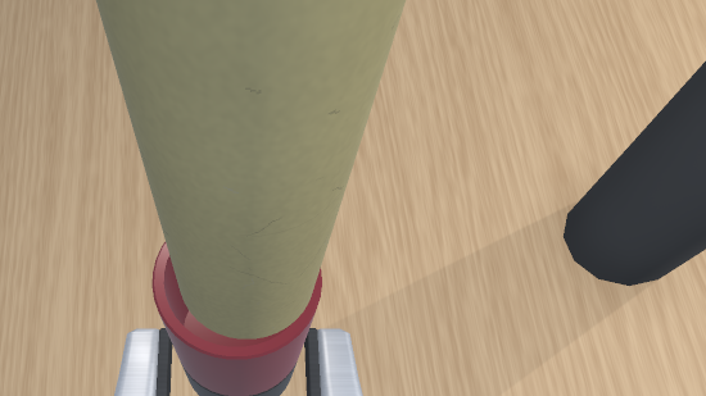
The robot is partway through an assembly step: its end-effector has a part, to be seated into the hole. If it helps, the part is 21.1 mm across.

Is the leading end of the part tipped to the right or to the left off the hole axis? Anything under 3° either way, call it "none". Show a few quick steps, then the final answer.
Leading end at (246, 275)
30 mm back along its center line: (248, 137)
If it were straight, that would be at (248, 139)
The difference has a component of 0.4 px to the right
At about 10.23 px/mm, that's 0.4 / 10.23 = 0.0 mm
Its back end leans asin(0.0 / 30) = 0° that way
So: none
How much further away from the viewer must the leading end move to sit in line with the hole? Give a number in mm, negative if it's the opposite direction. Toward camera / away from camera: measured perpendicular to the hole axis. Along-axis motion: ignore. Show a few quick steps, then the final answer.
Leading end at (246, 275), hole at (237, 277)
Gap along the axis ≈ 4.2 mm
Pushed straight in, it lands at (246, 286)
Its miss has a component of 9.2 px toward the viewer
Scale that way ≈ 5.58 px/mm
Offset = 9.2 / 5.58 = 1.6 mm
So: 1.6
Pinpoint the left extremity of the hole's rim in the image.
(164, 278)
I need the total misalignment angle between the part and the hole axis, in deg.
0°
